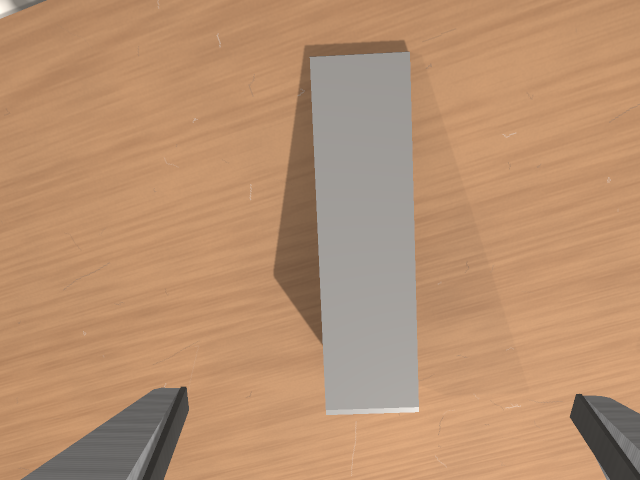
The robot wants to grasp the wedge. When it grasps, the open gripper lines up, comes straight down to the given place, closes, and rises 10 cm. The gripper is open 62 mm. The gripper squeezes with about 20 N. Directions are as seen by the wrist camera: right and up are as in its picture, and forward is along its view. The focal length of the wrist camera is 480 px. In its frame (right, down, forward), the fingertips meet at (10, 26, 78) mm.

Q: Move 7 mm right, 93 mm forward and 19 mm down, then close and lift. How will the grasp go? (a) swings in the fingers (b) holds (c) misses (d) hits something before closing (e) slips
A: b
